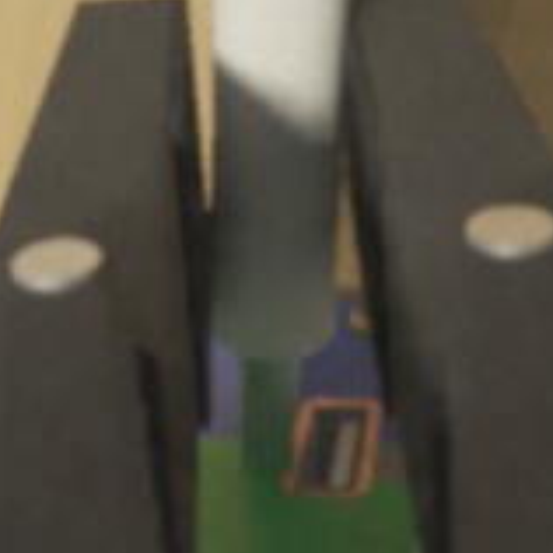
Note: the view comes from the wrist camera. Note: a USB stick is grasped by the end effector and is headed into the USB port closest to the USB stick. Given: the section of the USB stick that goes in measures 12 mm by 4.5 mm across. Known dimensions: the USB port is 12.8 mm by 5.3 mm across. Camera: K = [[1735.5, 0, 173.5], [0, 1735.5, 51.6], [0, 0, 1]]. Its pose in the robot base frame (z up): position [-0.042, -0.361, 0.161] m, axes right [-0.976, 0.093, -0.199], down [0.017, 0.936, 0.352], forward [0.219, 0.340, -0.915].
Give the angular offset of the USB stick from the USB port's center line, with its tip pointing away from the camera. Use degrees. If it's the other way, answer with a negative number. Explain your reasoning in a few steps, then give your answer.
Tip at (265, 434)
30 mm back along its center line: (275, 112)
If it were straight, that would be at (237, 110)
The difference has a component of 2.7 px toward the camera
At about 4.72 px/mm, that's 2.7 / 4.72 = 0.6 mm
Its tail end leans asin(0.6 / 30) = 1° that way, so its tip points away from the camera
=> 1
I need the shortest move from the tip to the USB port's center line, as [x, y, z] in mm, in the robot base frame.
[-5.6, 0.0, -1.1]
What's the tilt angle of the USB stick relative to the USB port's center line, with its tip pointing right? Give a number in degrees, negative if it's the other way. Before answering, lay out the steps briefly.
Tip at (265, 434)
30 mm back along its center line: (275, 112)
If it were straight, that would be at (237, 110)
The difference has a component of 37.7 px right
At about 12.57 px/mm, that's 37.7 / 12.57 = 3.0 mm
Its tail end leans asin(3.0 / 30) = 6° that way, so its tip points left
=> -6
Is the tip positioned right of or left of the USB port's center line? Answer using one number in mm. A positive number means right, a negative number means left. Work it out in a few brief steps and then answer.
Tip at (265, 434), USB port at (333, 446)
Gap along the axis ≈ 1.7 mm
Pushed straight in, it lands at (267, 451)
Its miss has a component of 66.5 px left
Scale that way ≈ 11.65 px/mm
Offset = 66.5 / 11.65 = 5.7 mm
=> -5.7
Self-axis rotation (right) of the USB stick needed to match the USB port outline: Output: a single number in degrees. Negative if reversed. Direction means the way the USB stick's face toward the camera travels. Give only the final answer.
-10
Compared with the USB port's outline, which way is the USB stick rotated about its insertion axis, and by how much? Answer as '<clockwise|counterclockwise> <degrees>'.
counterclockwise 10
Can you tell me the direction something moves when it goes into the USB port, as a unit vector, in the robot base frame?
[0.00, 1.00, 0.00]
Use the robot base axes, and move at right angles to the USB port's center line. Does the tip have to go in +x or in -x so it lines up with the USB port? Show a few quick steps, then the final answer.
Move right ≈ 5.7 mm, along [-0.98, 0.00, -0.18]
Move away from the camera ≈ 0.1 mm, along [0.18, 0.00, -0.98]
x: 5.7 × -0.98 + 0.1 × 0.18 = -5.6 mm
=> -x
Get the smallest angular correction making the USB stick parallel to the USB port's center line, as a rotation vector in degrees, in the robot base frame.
[0, 0, 6]
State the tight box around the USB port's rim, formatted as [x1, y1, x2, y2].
[293, 405, 371, 490]
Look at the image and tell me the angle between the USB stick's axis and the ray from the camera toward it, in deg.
56°
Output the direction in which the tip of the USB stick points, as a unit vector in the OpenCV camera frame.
[-0.01, 0.93, 0.36]
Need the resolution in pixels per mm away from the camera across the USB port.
6.5
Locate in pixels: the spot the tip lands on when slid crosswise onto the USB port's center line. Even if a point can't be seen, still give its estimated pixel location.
(332, 429)
